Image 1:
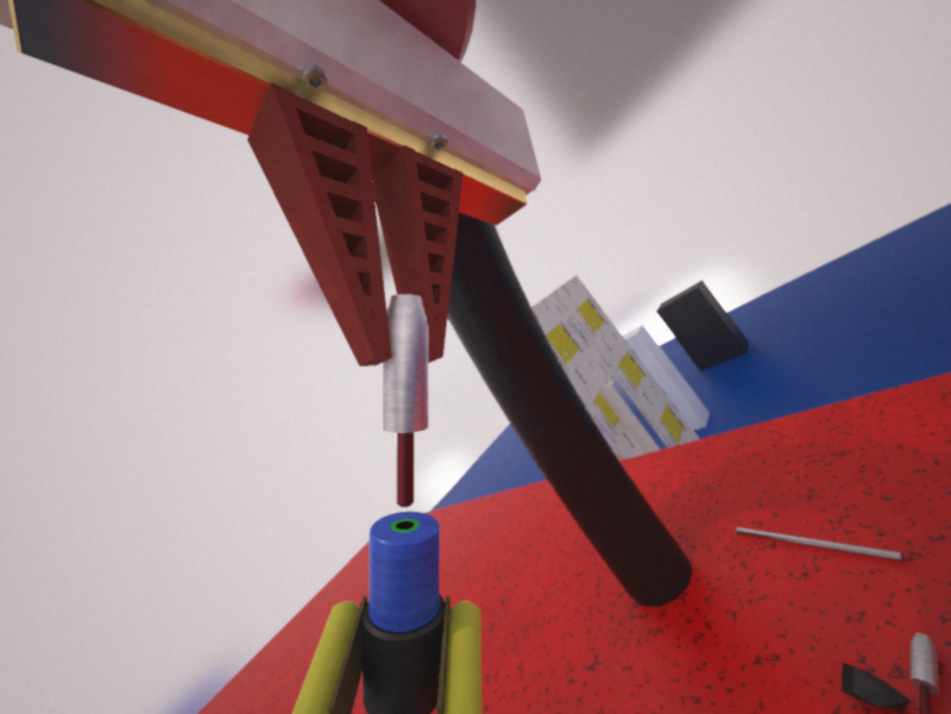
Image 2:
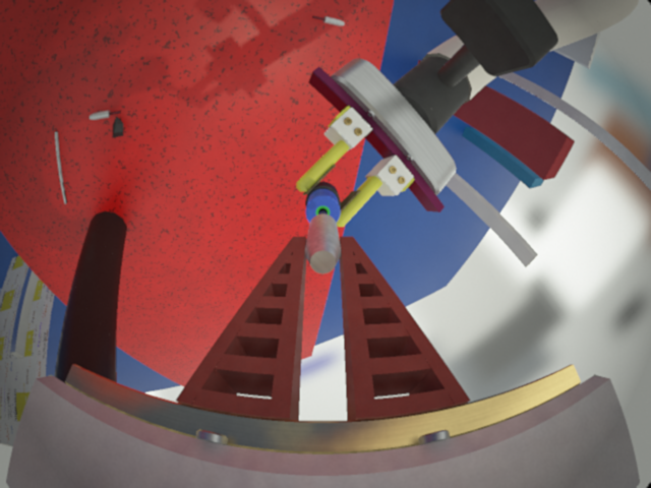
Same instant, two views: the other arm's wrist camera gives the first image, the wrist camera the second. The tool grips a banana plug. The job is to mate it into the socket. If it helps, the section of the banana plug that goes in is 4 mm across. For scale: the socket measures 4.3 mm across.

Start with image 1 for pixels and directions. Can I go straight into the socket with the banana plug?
Yes. It's lined up and straight, so push it straight in.
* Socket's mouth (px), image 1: (405, 525)
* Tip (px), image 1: (405, 505)
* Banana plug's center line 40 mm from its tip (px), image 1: (405, 332)
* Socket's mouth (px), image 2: (322, 212)
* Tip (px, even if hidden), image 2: (323, 215)
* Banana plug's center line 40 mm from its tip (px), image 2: (323, 250)
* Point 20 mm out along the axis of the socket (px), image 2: (322, 225)
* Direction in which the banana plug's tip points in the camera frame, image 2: [0.00, -0.36, 0.93]
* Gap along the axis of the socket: 4.9 mm
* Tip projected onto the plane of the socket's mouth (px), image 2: (323, 212)
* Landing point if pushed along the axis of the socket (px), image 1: (405, 525)
